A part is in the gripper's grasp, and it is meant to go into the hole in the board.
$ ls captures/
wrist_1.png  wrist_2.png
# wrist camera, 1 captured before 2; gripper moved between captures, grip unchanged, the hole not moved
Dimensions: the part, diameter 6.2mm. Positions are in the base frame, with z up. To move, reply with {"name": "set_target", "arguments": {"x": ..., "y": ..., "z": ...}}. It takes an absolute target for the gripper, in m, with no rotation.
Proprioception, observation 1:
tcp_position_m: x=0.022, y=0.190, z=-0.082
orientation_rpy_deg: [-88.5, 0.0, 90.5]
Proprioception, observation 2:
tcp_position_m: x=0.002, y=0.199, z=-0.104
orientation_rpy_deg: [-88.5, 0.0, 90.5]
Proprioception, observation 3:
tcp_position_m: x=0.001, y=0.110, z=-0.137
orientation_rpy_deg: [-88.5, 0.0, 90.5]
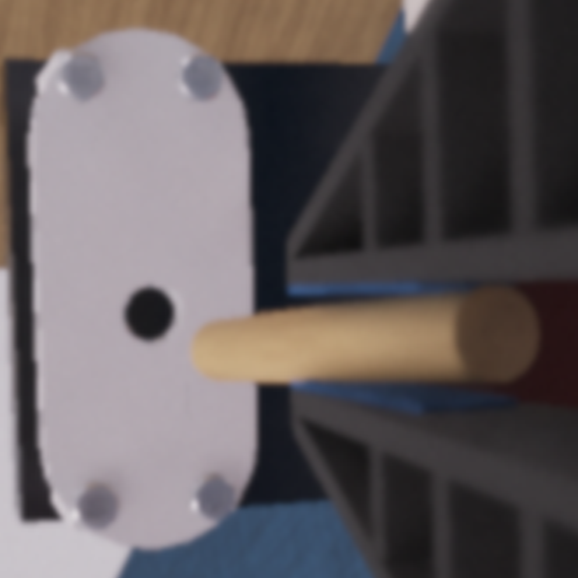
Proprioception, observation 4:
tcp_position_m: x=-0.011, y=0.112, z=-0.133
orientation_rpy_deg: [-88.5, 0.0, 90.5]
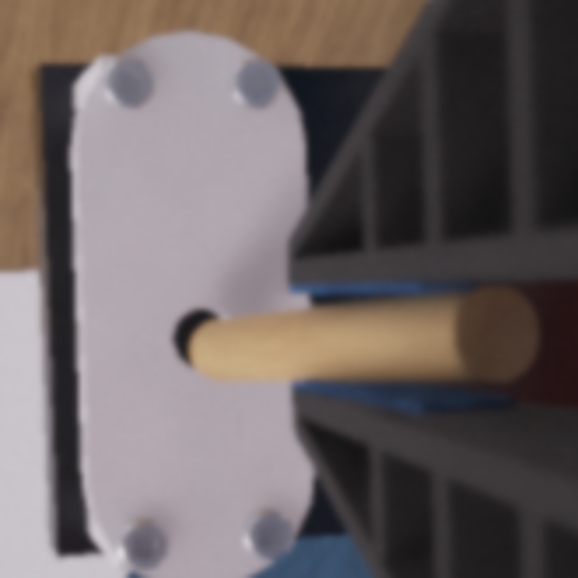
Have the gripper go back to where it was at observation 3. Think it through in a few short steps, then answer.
Now at x=-0.011, y=0.112, z=-0.133
Move by x=0.012, y=-0.002, z=-0.004
x: -0.011 + 0.012 = 0.001
y: 0.112 - 0.002 = 0.110
z: -0.133 - 0.004 = -0.137
=> {"name": "set_target", "arguments": {"x": 0.001, "y": 0.110, "z": -0.137}}

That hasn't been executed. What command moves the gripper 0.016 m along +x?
{"name": "set_target", "arguments": {"x": 0.005, "y": 0.112, "z": -0.133}}

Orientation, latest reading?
[-88.5, 0.0, 90.5]
